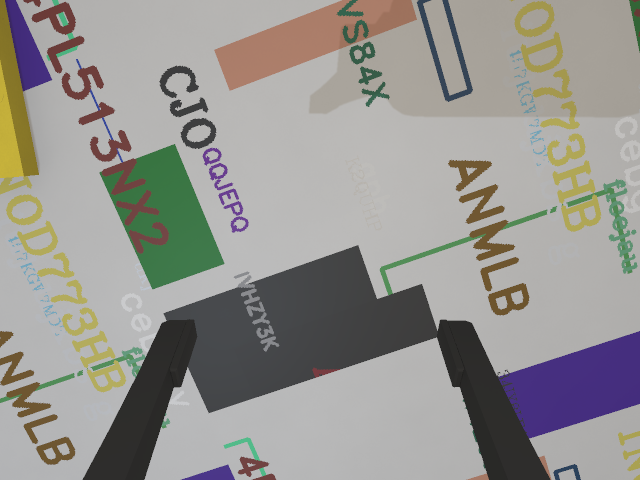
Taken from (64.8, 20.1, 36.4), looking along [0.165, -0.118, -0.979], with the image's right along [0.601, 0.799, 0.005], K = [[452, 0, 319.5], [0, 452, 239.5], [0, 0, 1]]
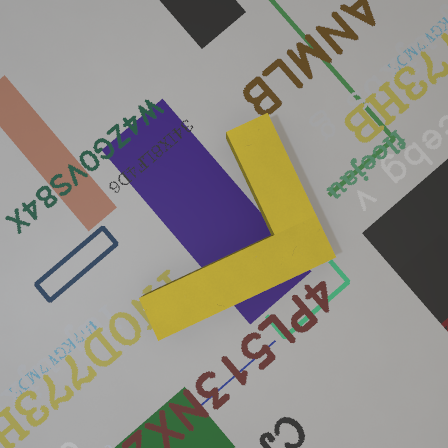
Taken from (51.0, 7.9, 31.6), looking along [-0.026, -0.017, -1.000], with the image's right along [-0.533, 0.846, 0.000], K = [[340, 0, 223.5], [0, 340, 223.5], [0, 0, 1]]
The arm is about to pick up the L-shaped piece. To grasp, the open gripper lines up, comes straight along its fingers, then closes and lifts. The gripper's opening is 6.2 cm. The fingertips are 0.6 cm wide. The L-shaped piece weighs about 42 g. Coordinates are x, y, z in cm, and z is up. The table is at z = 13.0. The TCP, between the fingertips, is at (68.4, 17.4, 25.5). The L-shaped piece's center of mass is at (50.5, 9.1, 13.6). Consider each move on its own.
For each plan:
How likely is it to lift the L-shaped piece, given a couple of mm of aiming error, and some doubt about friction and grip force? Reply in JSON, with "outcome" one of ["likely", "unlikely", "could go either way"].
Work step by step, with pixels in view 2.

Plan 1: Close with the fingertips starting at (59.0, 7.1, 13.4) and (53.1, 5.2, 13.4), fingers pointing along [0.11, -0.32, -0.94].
Open fingertips: (132, 354) and (161, 241)
Their height above the table: 0.4 cm
Way in: clear.
The fingers overlap it by 1.0 cm from their tips.
They meet a corner or a slope.
That's too steep for friction to hold.
Answer: {"outcome": "unlikely"}

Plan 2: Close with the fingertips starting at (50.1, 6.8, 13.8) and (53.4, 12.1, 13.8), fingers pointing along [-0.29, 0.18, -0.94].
Open fingertips: (216, 209) and (269, 316)
Their height above the table: 0.8 cm
Way in: clear.
The fingers overlap it by 0.5 cm from their tips.
Width at the pads: 2.3 cm
Once gripped, the pads press on it head-on.
Weight: about 42 g
Center of mass: (249, 238)
The pads can hold that.
Answer: {"outcome": "likely"}

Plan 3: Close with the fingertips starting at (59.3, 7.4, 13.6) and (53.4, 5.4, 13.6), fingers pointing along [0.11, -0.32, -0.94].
Open fingertips: (132, 363) and (161, 247)
Their height above the table: 0.6 cm
Way in: clear.
The fingers overlap it by 0.7 cm from their tips.
They meet a corner or a slope.
That's too steep for friction to hold.
Answer: {"outcome": "unlikely"}

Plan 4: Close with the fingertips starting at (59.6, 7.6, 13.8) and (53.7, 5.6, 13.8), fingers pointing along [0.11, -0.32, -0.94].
Open fingertips: (132, 370) and (161, 254)
Their height above the table: 0.8 cm
Way in: clear.
The fingers overlap it by 0.6 cm from their tips.
They meet a corner or a slope.
That's too steep for friction to hold.
Answer: {"outcome": "unlikely"}

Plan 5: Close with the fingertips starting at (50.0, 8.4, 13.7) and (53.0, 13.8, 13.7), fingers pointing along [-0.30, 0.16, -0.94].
Open fingertips: (243, 223) and (300, 326)
Their height above the table: 0.7 cm
Way in: clear.
The fingers overlap it by 0.7 cm from their tips.
Width at the pads: 2.3 cm
Once gripped, the pads press on it head-on.
Weight: about 42 g
Center of mass: (249, 238)
The pads can hold that.
Answer: {"outcome": "likely"}

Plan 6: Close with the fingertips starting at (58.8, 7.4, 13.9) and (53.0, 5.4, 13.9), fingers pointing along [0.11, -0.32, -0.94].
Open fingertips: (135, 357) and (165, 240)
Their height above the table: 0.9 cm
Way in: clear.
The fingers overlap it by 0.5 cm from their tips.
They meet a corner or a slope.
That's too steep for friction to hold.
Answer: {"outcome": "unlikely"}
